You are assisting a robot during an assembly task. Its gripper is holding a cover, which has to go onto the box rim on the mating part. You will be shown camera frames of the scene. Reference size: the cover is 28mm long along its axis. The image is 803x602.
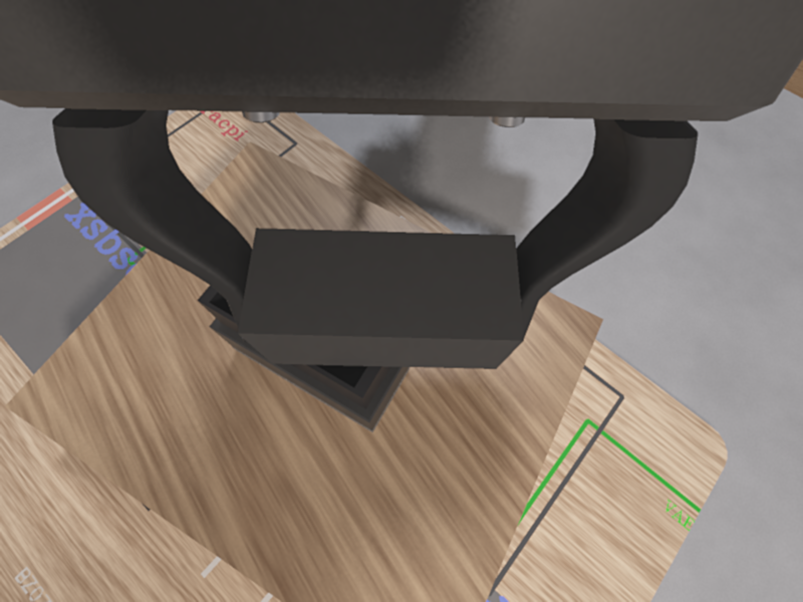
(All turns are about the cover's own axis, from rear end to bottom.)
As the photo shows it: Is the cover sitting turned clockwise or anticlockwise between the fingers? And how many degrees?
Clockwise, 2 deg

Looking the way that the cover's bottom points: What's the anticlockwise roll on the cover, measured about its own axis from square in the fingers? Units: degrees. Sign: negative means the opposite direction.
-2
